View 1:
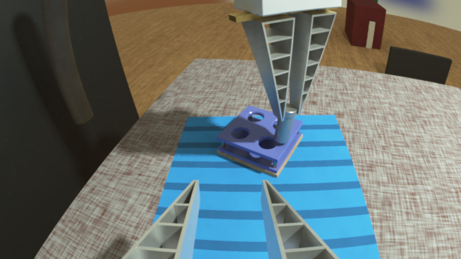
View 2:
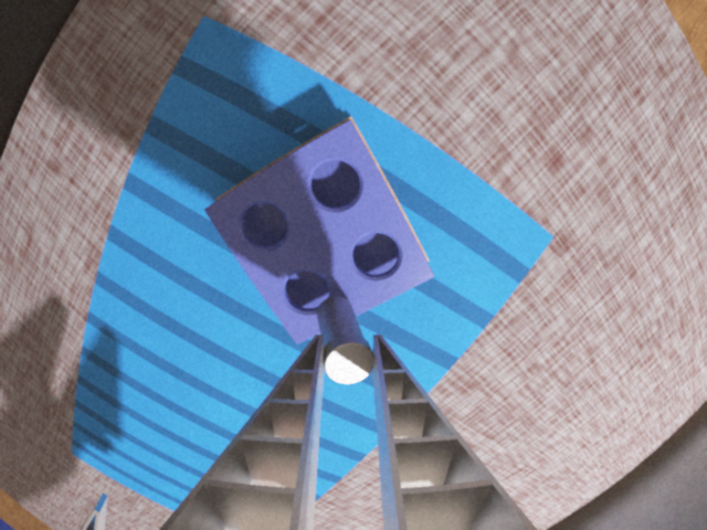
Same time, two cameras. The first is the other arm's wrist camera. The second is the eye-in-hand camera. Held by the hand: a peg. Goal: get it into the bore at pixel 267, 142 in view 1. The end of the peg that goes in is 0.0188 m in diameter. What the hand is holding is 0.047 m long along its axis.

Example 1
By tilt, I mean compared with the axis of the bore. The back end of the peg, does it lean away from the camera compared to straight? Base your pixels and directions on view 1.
Yes
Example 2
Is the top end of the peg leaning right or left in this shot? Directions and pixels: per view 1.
Right.
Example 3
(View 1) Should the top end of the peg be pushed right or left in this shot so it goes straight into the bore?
Left.
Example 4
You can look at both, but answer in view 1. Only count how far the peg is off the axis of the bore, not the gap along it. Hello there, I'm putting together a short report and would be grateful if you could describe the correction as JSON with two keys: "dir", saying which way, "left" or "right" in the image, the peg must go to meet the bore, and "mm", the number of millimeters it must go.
{"dir": "left", "mm": 16.8}
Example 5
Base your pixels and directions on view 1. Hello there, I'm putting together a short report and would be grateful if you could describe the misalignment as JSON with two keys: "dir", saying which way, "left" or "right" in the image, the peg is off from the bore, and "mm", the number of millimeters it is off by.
{"dir": "right", "mm": 16.8}
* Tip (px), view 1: (280, 140)
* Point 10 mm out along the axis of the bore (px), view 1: (267, 136)
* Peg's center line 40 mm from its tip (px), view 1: (287, 112)
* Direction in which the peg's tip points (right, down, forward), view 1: [-0.07, 0.82, 0.57]
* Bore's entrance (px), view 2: (306, 293)
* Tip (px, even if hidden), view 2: (334, 310)
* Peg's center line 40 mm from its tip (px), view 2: (347, 355)
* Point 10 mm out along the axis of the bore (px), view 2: (304, 301)
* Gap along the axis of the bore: 0.30 cm
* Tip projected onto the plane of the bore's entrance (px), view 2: (334, 308)
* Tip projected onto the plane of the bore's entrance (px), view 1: (280, 141)
